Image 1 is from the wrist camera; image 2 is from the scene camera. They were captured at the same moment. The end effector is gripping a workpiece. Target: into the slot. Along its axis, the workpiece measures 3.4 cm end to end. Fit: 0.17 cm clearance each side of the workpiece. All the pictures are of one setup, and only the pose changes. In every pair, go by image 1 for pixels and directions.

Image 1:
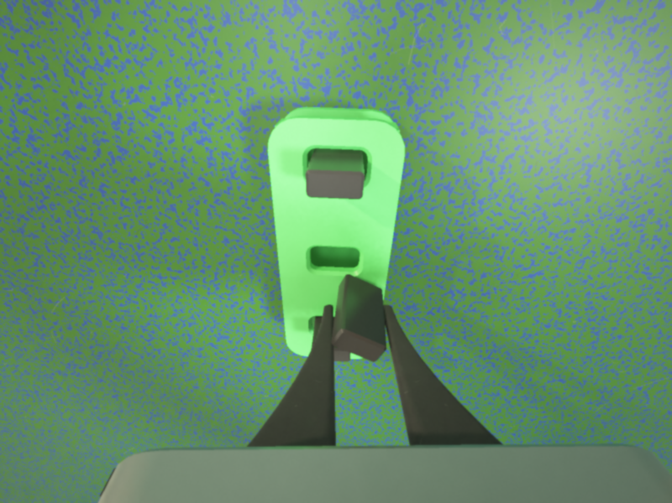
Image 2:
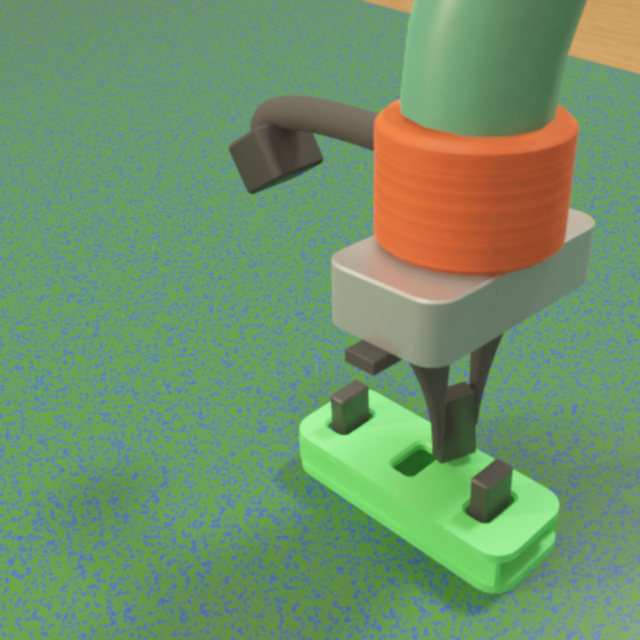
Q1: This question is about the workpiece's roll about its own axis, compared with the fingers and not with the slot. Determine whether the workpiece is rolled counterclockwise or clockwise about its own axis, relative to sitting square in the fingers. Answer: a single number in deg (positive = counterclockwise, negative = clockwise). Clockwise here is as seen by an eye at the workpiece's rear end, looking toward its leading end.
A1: -24.3

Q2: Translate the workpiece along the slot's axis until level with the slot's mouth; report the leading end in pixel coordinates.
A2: (360, 284)

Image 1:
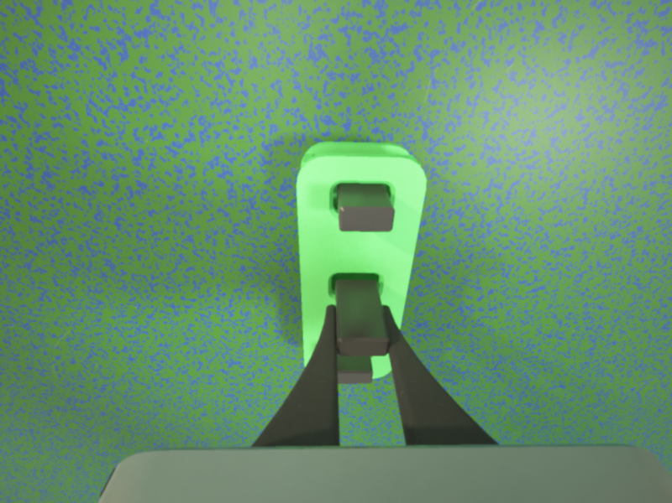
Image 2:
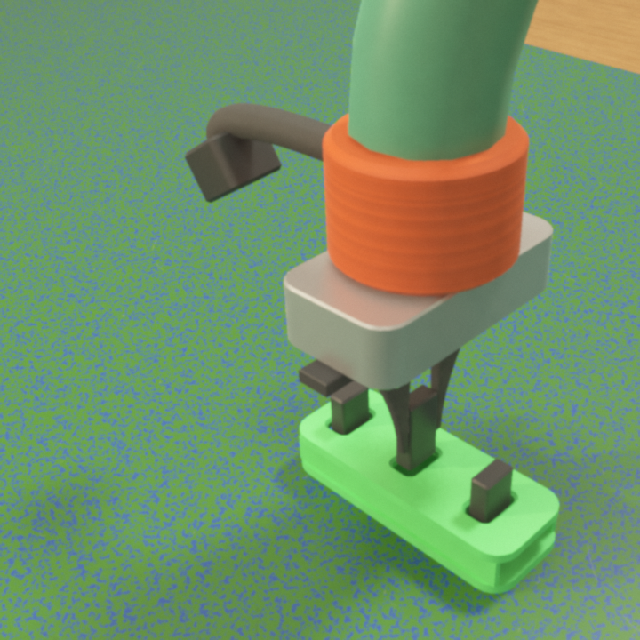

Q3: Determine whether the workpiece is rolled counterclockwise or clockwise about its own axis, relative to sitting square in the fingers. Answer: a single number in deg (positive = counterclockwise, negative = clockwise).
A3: 0.0

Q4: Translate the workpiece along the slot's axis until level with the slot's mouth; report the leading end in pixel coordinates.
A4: (355, 286)

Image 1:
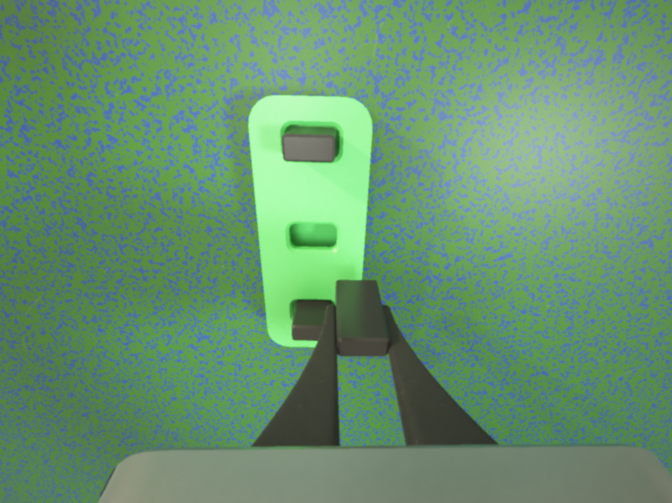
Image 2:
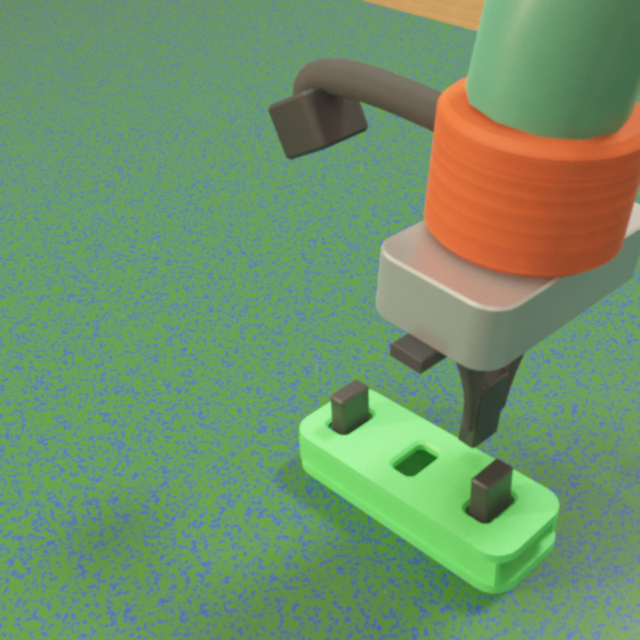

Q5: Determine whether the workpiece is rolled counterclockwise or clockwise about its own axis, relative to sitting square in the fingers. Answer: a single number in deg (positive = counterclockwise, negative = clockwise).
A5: 0.0

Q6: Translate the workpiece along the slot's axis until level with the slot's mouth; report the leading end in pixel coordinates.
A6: (354, 274)

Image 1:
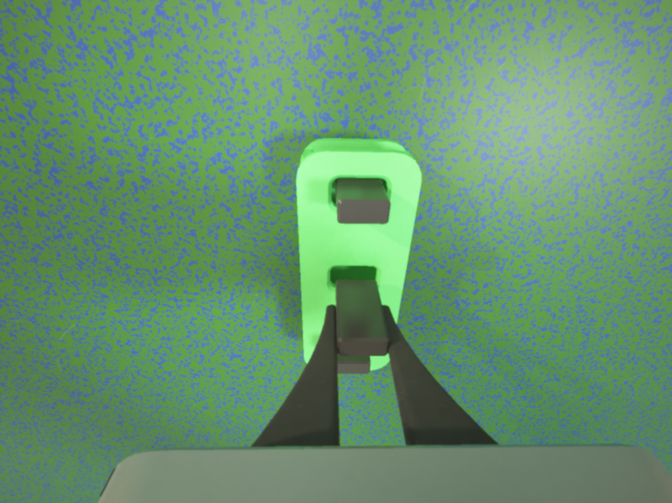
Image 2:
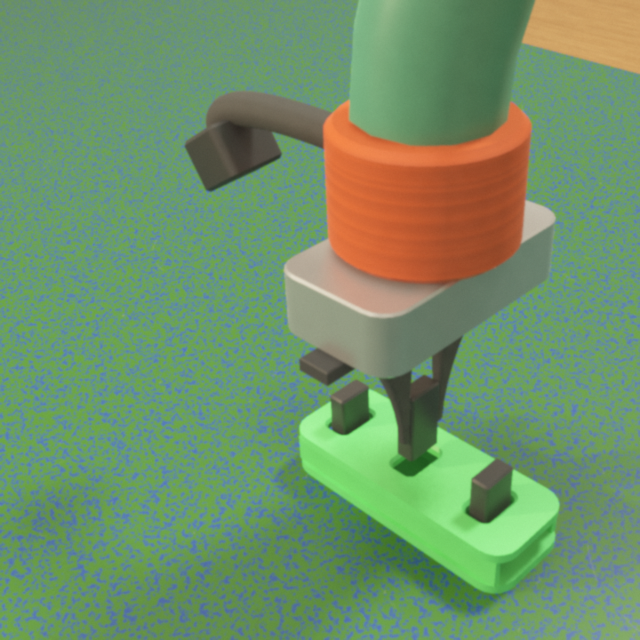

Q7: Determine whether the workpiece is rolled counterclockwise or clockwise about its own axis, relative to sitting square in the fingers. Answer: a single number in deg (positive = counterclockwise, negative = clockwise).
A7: 0.0

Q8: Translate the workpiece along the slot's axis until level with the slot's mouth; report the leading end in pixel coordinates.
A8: (354, 279)

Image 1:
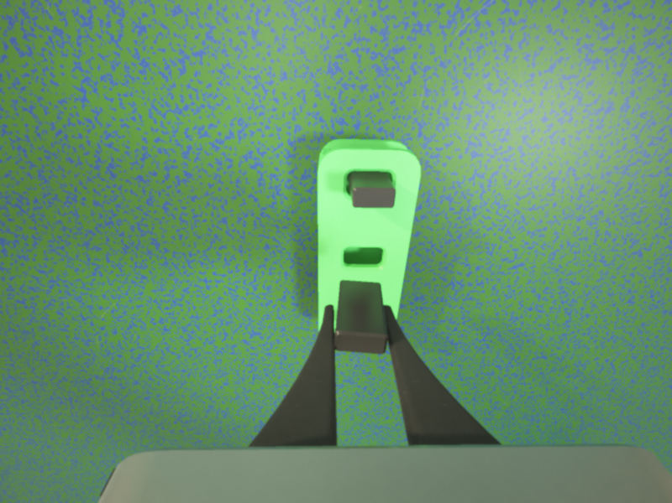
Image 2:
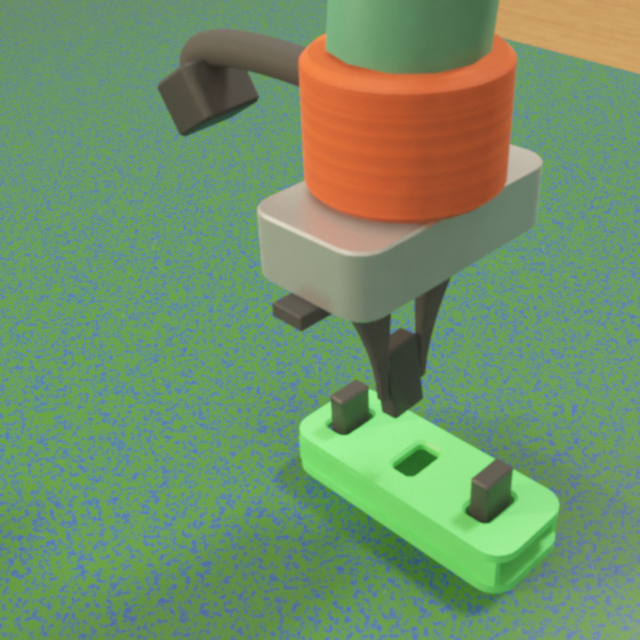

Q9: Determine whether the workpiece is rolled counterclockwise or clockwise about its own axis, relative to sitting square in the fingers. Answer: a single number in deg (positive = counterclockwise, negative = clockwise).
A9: -1.3

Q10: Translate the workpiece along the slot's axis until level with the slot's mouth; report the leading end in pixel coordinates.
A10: (354, 253)
